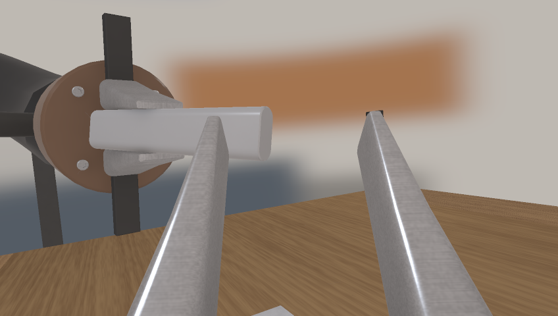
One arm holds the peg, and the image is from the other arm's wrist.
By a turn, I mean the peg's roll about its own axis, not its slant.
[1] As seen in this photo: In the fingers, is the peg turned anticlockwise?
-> No
